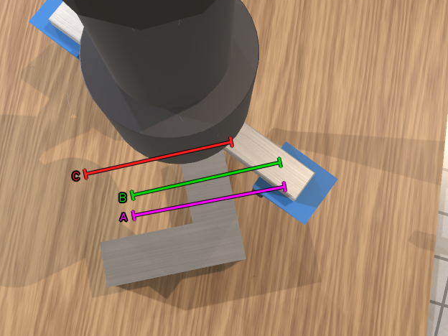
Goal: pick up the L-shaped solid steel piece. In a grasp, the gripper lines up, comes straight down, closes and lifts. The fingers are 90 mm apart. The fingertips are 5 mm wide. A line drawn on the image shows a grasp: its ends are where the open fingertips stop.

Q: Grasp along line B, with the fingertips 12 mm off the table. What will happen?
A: It's held firmly, and lifts cleanly.
